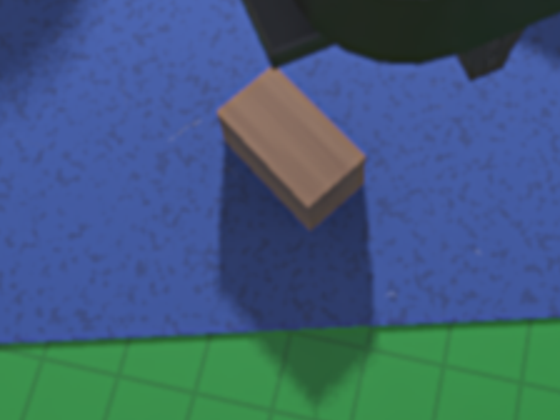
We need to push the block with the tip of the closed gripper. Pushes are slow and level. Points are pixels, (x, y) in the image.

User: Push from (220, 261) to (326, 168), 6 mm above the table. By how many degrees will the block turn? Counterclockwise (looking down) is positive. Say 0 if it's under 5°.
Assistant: 50
